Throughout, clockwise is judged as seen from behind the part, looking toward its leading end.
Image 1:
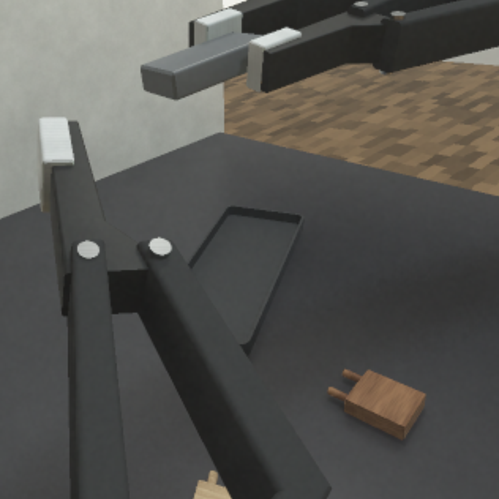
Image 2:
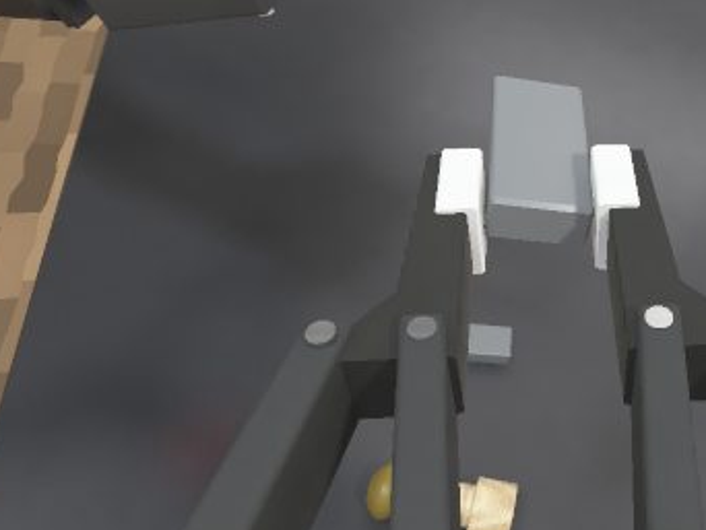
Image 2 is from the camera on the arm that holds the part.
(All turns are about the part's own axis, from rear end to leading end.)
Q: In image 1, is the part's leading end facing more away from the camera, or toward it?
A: toward

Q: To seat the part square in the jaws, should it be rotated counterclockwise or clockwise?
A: counterclockwise

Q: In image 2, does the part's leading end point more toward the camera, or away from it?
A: away
